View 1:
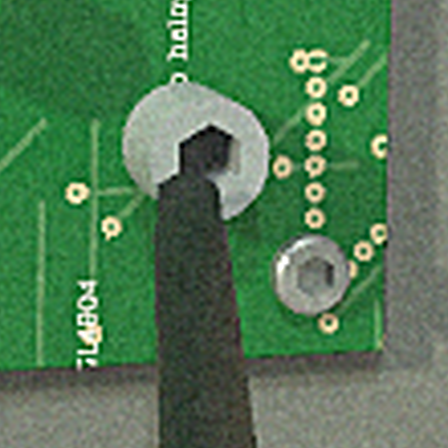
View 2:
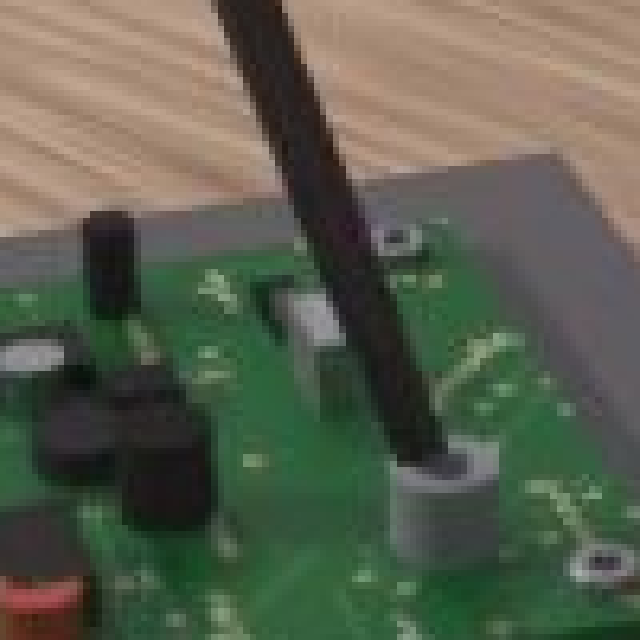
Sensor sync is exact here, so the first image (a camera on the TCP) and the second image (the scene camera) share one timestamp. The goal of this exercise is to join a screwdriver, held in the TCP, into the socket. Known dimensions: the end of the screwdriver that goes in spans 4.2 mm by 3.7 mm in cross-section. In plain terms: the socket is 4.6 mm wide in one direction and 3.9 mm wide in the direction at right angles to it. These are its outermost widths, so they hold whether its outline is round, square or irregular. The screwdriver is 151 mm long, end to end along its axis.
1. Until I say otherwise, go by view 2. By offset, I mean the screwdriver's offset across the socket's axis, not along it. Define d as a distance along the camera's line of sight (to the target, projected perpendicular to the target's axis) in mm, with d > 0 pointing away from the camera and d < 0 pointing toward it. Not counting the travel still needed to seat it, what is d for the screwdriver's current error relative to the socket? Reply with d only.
-2.5
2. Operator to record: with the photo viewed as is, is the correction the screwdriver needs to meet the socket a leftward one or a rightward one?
Rightward
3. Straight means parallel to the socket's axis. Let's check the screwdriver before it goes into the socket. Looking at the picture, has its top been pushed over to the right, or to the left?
Left
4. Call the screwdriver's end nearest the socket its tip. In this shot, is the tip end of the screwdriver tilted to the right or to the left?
It's tilted to the right.
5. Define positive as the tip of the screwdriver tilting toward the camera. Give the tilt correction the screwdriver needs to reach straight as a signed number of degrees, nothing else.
5
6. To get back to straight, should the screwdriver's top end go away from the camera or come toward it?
Away
